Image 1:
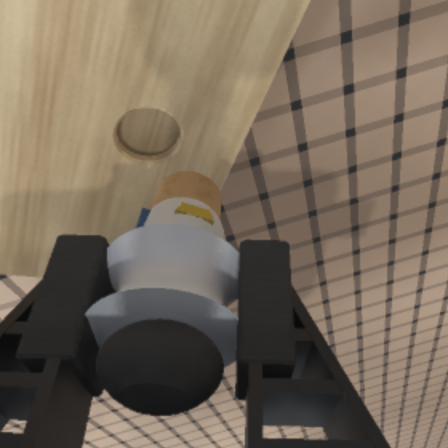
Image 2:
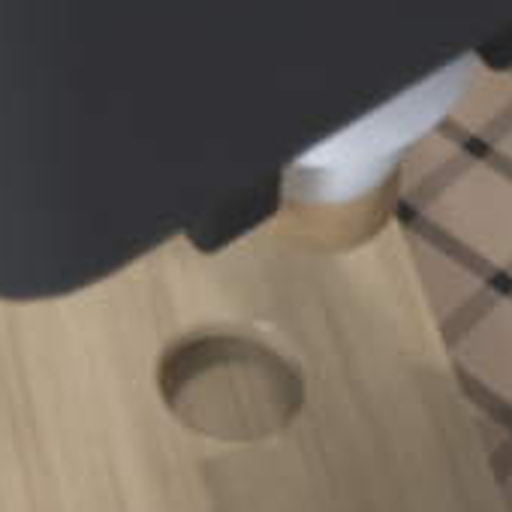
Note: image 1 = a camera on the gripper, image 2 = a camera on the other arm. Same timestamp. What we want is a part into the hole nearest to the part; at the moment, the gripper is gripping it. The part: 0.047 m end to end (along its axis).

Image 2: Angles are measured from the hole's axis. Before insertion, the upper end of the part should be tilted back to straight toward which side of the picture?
Right
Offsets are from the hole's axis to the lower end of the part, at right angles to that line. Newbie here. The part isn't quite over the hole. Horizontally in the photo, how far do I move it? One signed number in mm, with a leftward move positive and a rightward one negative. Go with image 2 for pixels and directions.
+4.8 mm
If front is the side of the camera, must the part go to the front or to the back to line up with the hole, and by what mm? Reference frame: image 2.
To the front, 6.2 mm.
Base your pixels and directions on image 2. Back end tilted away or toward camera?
toward
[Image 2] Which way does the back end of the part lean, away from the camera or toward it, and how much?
Toward the camera, 8 degrees.
